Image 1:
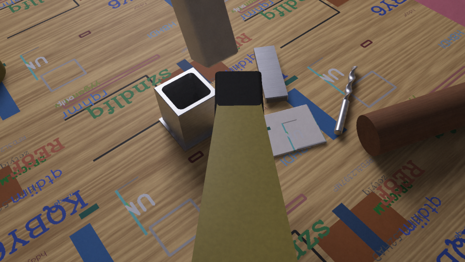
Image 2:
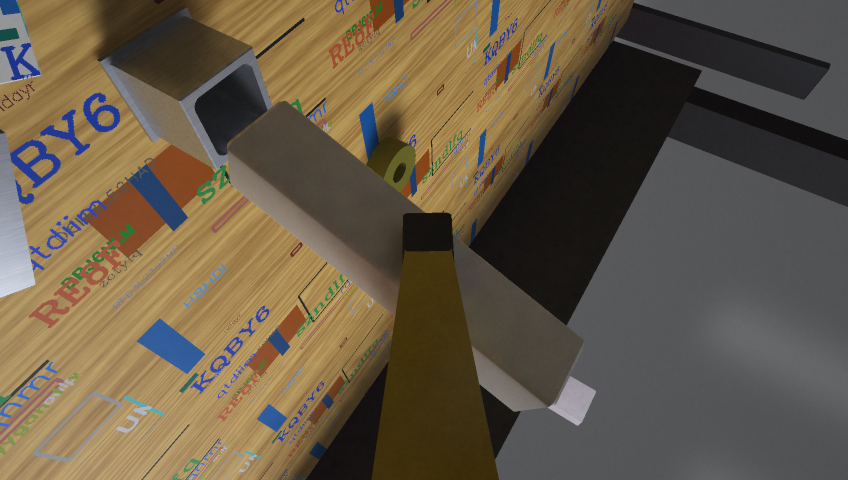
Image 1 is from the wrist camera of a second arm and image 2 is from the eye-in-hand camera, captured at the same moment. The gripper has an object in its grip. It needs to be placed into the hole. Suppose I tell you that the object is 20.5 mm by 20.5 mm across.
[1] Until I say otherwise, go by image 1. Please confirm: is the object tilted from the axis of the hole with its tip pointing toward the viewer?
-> yes
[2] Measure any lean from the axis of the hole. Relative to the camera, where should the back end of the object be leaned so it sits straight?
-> Toward the camera
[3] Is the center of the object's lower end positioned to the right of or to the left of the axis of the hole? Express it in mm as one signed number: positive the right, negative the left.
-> 19.4
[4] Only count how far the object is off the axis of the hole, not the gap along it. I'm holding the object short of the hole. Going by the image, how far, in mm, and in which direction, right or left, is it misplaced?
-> 19.4 mm, right
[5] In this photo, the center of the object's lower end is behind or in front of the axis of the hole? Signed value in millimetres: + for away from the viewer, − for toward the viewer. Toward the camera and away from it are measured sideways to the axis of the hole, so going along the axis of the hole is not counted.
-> -6.4
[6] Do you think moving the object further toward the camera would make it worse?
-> Yes
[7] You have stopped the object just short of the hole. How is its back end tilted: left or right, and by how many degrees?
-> Left, 9°
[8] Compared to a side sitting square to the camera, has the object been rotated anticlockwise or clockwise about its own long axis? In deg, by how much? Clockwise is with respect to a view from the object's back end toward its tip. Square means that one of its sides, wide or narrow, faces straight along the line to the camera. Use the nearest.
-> anticlockwise, 22 degrees
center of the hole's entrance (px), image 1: (186, 90)
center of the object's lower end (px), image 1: (214, 56)
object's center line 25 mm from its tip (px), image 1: (201, 12)
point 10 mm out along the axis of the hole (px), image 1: (183, 78)
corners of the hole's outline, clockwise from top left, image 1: (159, 88), (191, 71), (212, 92), (179, 111)
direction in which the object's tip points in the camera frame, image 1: [0.26, 0.80, 0.54]
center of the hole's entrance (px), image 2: (234, 111)
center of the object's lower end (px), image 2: (254, 141)
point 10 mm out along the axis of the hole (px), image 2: (257, 122)
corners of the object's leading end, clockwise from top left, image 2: (226, 143), (280, 100), (277, 140), (230, 179)
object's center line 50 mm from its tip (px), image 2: (404, 261)
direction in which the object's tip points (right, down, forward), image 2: [-0.78, -0.63, -0.01]
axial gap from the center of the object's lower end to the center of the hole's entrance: 28.8 mm
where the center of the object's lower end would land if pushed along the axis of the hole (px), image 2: (179, 101)
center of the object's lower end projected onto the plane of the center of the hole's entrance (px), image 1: (219, 92)
